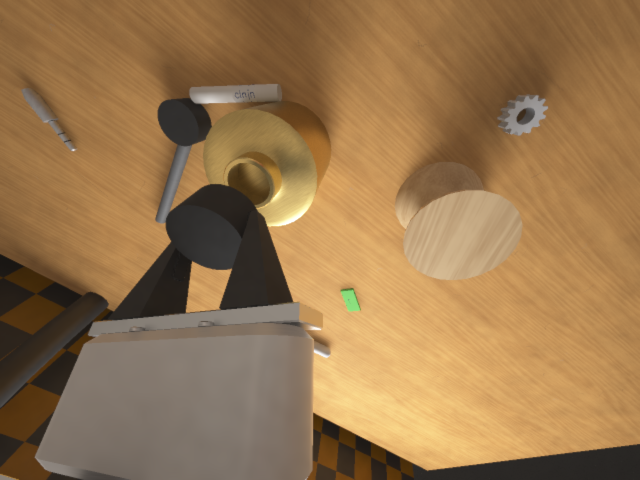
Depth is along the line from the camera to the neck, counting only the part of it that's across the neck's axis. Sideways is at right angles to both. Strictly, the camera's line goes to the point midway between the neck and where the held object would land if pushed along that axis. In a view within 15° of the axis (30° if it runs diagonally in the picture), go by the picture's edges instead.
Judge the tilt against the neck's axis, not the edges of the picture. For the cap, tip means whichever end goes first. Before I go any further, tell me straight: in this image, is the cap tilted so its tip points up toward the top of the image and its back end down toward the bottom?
Yes

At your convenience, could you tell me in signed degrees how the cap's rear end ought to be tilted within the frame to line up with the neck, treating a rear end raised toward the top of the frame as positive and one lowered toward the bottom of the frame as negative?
+3°

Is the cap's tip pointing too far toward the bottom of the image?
No

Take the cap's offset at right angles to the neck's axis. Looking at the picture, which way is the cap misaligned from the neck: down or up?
Down
